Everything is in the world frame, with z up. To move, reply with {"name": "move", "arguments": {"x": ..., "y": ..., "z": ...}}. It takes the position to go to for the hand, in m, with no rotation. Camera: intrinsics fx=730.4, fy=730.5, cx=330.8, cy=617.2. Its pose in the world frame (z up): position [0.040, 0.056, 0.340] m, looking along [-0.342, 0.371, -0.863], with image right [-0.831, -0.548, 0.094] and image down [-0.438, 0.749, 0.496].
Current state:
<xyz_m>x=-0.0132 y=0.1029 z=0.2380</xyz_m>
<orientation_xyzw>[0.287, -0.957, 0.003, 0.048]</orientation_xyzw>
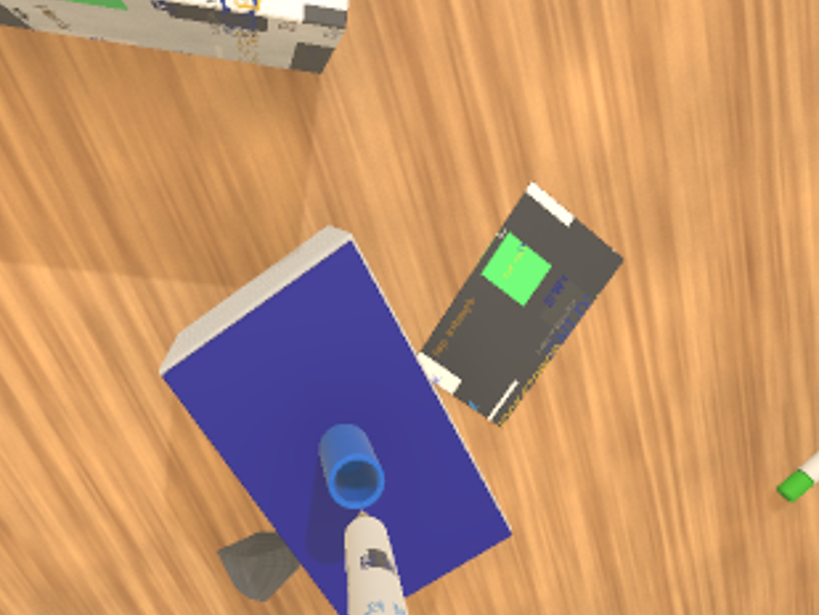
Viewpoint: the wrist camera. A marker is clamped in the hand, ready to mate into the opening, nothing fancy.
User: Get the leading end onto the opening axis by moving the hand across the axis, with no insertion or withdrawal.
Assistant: {"name": "move", "arguments": {"x": -0.0110, "y": 0.0993, "z": 0.2380}}
